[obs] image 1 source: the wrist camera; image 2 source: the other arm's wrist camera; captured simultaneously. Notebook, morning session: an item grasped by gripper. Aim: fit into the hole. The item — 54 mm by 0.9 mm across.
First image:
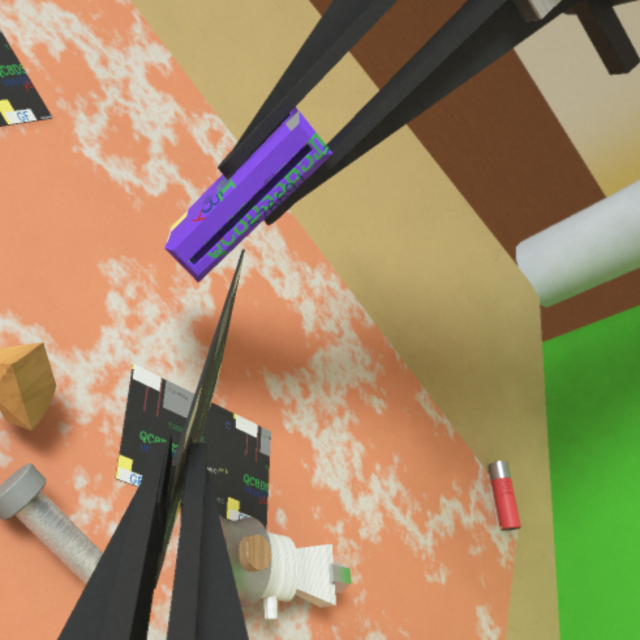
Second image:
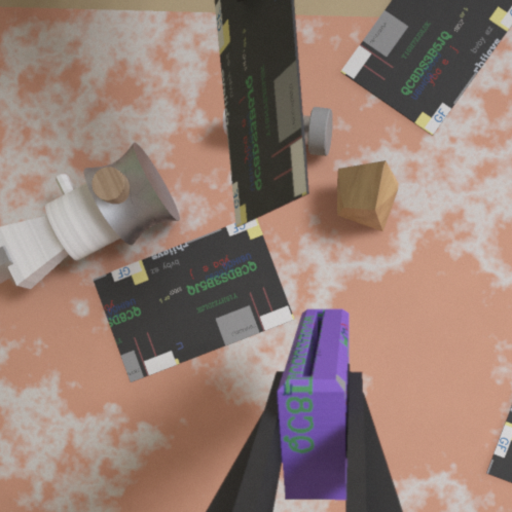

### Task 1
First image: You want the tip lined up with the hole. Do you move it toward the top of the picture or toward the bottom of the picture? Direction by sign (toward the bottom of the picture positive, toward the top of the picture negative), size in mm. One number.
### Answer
-28.3
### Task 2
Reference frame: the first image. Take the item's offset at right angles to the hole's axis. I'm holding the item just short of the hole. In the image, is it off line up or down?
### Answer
down
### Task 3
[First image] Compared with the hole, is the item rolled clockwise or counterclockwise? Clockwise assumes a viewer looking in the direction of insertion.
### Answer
Counterclockwise
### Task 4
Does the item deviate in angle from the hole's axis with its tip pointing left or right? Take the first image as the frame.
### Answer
Right
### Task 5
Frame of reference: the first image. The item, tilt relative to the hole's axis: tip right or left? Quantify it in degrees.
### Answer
Right, 10°
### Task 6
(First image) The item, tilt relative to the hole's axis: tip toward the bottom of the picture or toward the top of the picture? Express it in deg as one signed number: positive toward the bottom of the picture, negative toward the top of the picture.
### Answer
-16
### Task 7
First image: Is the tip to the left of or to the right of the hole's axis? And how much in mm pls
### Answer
Left, 6.1 mm
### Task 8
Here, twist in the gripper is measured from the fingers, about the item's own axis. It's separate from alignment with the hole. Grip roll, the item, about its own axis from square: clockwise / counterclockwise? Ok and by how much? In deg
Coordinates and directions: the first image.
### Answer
Clockwise, 8°
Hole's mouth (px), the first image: [248, 207]
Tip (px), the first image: [228, 321]
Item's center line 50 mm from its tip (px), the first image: [195, 429]
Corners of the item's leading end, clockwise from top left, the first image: [241, 252], [244, 253], [218, 378], [215, 377]
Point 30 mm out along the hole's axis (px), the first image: [249, 228]
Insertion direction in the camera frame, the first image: [0.02, -0.54, 0.84]
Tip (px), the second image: [267, 213]
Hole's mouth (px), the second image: [314, 338]
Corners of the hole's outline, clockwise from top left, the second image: [317, 310], [324, 310], [311, 376], [301, 376]
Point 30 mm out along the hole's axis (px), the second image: [311, 241]
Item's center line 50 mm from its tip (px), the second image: [253, 50]
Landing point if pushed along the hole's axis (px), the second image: [274, 313]
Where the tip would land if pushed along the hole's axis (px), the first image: [229, 287]
